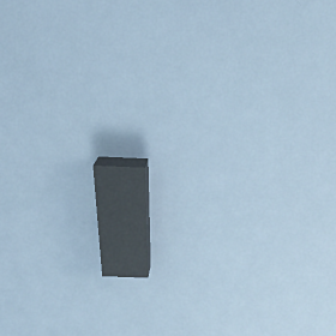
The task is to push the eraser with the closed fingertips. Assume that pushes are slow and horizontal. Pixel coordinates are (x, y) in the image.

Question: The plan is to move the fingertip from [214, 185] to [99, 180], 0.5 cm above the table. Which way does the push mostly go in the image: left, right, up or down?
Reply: left

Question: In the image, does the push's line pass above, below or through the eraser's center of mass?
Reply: Above it

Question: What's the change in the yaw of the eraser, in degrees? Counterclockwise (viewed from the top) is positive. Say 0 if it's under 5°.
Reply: 43
